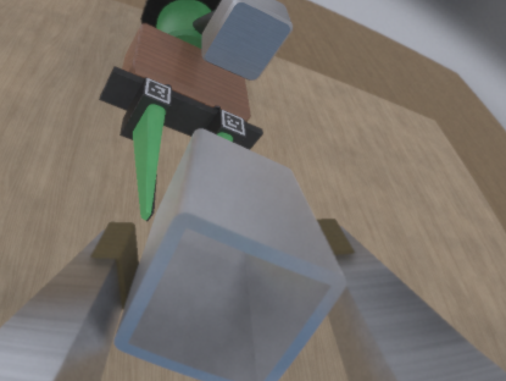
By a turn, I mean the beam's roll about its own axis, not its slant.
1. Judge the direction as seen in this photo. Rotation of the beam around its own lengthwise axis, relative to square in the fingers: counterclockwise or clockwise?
Clockwise

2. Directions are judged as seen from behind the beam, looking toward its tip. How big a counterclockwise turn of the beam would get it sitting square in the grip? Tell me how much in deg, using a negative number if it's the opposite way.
26

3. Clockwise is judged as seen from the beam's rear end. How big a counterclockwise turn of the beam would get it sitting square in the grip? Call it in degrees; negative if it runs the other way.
26

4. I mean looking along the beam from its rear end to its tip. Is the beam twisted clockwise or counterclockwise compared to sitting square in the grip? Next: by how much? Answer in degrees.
26° clockwise
